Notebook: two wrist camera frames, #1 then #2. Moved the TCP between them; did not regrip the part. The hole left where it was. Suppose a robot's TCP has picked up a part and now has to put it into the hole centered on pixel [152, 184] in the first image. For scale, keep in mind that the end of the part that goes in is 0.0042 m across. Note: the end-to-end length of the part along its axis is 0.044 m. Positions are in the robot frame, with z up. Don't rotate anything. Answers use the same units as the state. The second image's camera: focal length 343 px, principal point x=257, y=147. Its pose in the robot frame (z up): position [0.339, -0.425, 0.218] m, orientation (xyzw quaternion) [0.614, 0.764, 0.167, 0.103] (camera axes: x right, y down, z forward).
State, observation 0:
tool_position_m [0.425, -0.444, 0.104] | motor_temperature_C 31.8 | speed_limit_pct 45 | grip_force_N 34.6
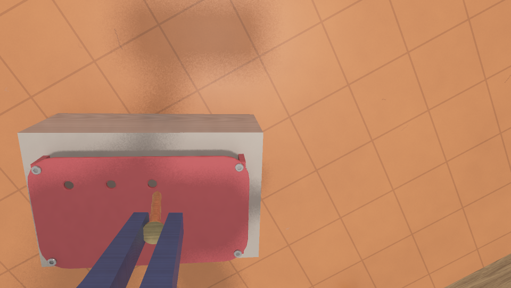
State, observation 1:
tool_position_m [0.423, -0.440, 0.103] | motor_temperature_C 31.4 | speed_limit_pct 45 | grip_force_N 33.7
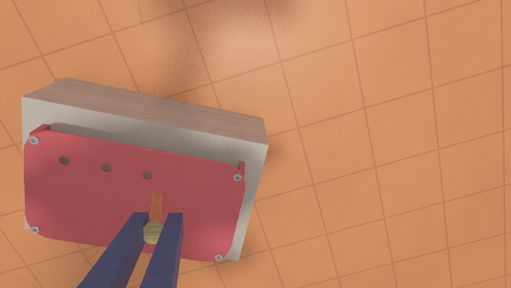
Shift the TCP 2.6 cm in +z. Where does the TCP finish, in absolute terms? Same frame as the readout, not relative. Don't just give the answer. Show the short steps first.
Now at [0.423, -0.440, 0.103]
Move by [0.000, 0.000, 0.026]
x: 0.423 + 0.000 = 0.423
y: -0.440 + 0.000 = -0.440
z: 0.103 + 0.026 = 0.129
Final answer: [0.423, -0.440, 0.129]
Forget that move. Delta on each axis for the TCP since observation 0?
[-0.002, 0.004, -0.001]
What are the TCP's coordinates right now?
[0.423, -0.440, 0.103]
